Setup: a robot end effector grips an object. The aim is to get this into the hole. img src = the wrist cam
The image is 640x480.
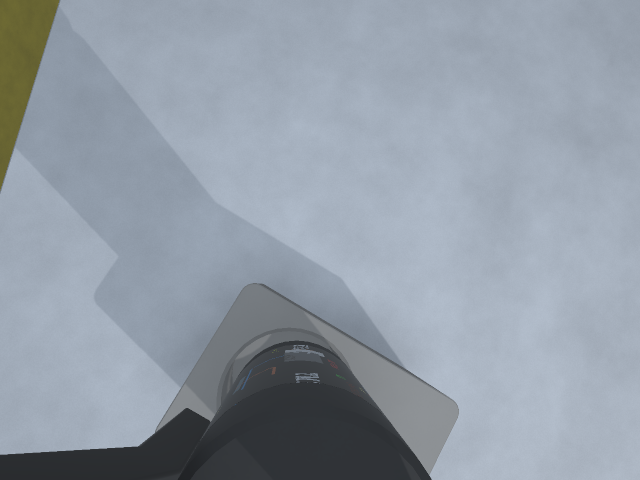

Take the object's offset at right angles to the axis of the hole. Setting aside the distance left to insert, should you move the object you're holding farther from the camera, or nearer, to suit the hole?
Nearer
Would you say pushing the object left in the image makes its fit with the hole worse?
No
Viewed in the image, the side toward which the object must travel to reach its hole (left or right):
Left
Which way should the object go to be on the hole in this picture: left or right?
left
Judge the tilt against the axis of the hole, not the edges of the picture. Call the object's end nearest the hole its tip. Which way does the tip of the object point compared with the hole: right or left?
Right
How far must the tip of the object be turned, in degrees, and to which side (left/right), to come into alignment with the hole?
2 degrees, left
